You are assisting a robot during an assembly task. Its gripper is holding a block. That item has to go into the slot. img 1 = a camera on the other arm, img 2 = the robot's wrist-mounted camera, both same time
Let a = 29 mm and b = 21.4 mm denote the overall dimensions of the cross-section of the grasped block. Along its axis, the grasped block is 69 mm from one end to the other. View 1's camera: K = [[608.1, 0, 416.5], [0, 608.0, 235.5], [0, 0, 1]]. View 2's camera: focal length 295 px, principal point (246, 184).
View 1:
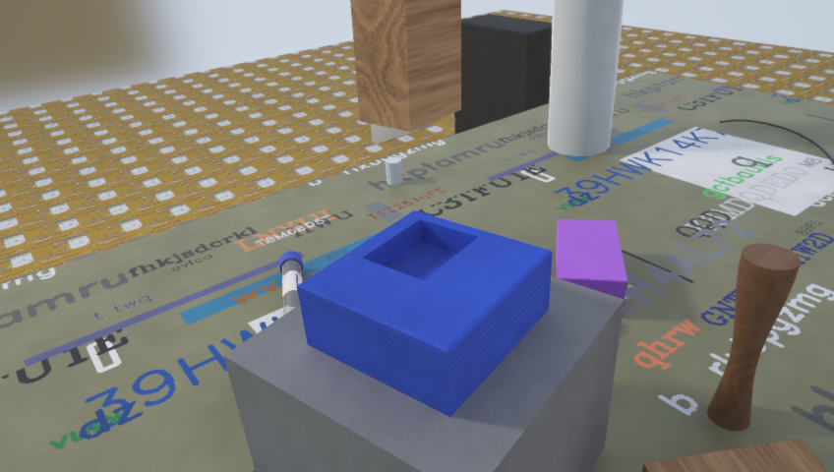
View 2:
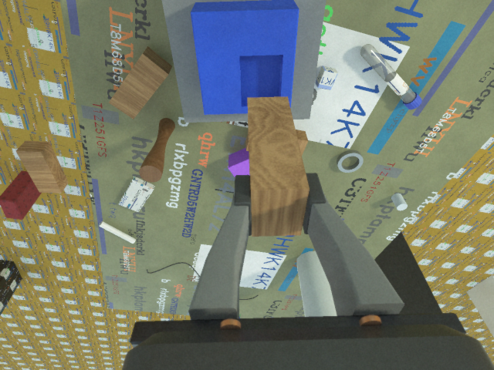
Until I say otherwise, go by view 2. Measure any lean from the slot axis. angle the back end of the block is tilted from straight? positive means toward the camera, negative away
-2.2°
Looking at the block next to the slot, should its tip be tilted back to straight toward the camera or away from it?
Its tip should be tilted back away from the camera.
